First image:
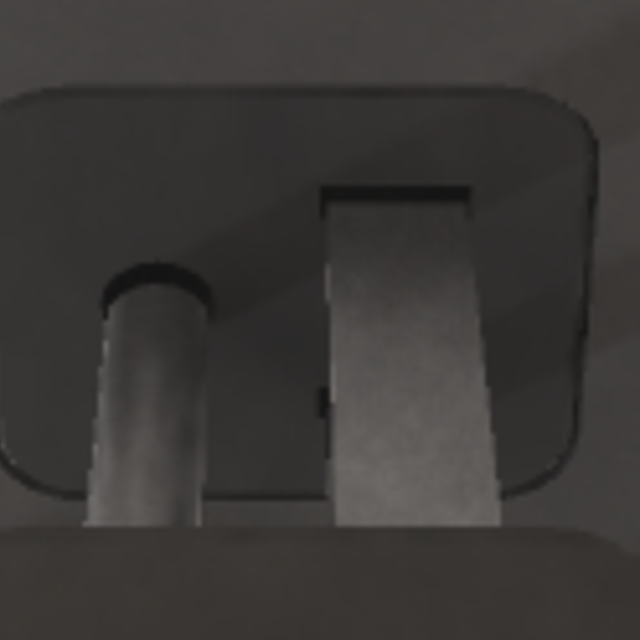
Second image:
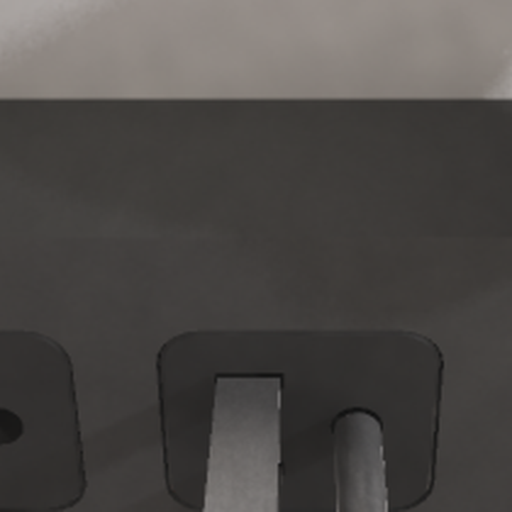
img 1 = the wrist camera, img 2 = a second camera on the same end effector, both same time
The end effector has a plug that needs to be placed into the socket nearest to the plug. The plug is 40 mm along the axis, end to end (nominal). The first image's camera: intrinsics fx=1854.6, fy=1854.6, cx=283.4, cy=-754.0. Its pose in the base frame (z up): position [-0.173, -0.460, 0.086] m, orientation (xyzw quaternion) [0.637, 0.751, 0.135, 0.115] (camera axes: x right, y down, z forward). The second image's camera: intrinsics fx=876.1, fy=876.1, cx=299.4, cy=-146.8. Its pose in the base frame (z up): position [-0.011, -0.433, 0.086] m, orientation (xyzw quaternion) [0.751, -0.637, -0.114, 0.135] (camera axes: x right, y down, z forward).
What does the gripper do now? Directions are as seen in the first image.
It's lined up and straight, so slide it straight in.
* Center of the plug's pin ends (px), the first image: (283, 312)
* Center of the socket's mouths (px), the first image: (283, 305)
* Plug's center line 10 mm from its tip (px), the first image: (283, 525)
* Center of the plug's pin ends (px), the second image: (299, 425)
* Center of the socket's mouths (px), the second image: (299, 426)
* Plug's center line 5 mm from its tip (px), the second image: (299, 474)
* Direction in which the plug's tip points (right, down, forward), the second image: [0.00, -0.35, 0.94]
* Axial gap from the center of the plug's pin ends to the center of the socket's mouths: 0.2 mm
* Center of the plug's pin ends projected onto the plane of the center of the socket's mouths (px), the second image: (299, 423)
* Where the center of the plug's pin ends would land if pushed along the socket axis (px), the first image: (283, 310)
